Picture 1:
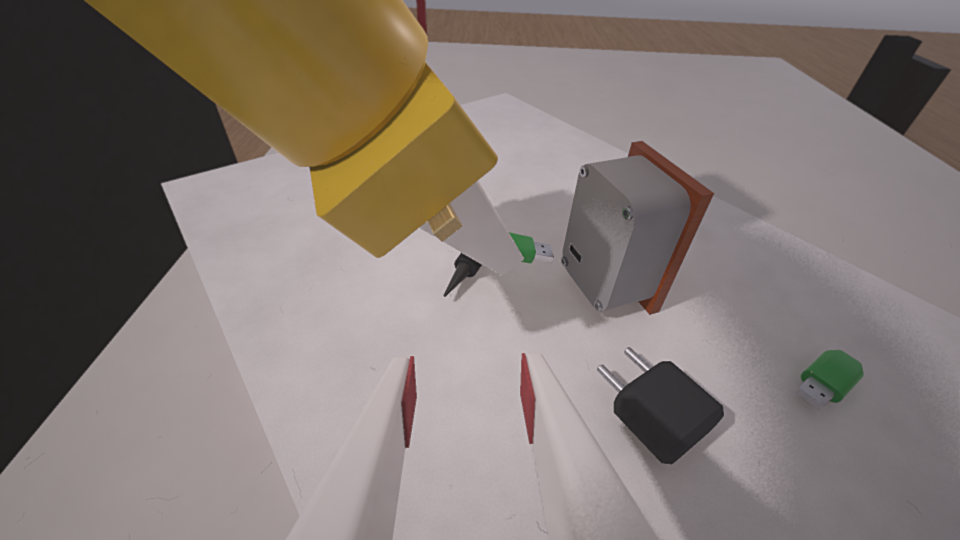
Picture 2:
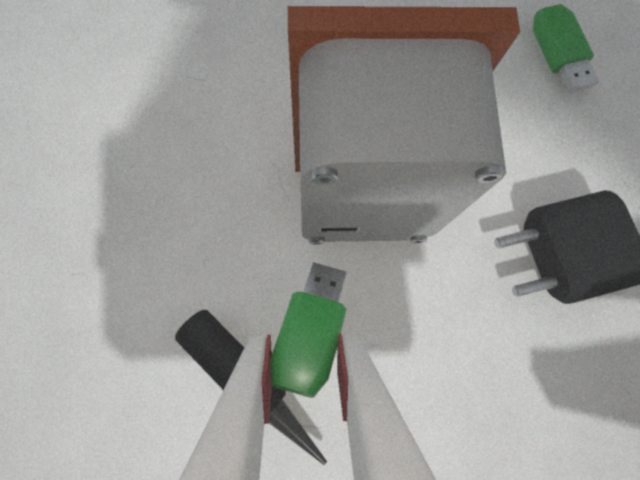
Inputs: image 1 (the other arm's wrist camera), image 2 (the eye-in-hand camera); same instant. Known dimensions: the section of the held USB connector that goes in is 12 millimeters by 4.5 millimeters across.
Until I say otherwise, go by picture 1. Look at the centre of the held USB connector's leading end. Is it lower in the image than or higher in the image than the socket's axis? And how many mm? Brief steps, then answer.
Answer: Tip at (551, 254), socket at (575, 253)
Gap along the axis ≈ 13.8 mm
Pushed straight in, it lands at (572, 249)
Its miss has a component of 4.8 px up in the image
Scale that way ≈ 1.71 px/mm
Offset = 4.8 / 1.71 = 2.8 mm
Answer: Higher, 2.8 mm
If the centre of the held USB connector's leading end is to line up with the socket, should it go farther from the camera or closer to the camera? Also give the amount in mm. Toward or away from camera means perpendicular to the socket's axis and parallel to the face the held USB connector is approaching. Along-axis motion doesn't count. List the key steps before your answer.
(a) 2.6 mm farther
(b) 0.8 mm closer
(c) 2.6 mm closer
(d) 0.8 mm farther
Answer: Picture 1: tip at (551, 254), socket at (575, 253)
Picture 2: tip at (329, 269), socket at (339, 229)
Let g be the gap along the axis, d the offset away from picture 1's camera, and s the offset downward in picture 1
s ≈ -2.8 mm
In picture 1 it looks 13.4 mm out along the axis: 0.88 g + 0.48 d = 13.4
In picture 2 it looks -3.8 mm across the axis (right is positive): -0.76 d + 0.65 s = -3.8
Solving: g = 13.8 mm, d = 2.6 mm
Answer: c
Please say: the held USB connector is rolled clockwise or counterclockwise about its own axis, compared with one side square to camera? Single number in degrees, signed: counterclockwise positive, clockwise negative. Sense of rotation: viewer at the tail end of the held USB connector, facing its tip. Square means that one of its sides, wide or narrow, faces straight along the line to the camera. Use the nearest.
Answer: -35
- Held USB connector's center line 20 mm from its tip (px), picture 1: (518, 247)
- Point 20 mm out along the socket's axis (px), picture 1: (544, 260)
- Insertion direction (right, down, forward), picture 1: [0.94, -0.21, 0.28]
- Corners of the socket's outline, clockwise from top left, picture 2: (321, 227), (358, 227), (356, 231), (320, 231)
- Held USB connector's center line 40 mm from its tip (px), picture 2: (293, 388)
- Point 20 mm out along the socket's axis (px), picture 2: (341, 287)
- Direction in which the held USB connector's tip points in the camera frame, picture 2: [0.27, -0.84, 0.46]
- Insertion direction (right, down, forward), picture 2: [-0.02, -0.97, 0.23]
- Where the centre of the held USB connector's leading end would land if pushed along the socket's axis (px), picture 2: (328, 229)
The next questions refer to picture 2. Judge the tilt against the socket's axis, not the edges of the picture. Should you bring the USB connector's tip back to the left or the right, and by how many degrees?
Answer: The left, 16°
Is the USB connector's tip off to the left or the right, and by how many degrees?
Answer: The right, 16°
